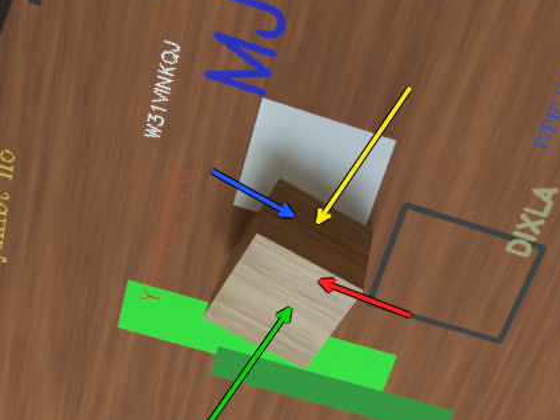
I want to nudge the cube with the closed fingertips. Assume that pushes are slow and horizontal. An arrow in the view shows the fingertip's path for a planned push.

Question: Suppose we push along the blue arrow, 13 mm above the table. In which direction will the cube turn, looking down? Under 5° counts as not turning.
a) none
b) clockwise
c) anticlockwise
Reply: b
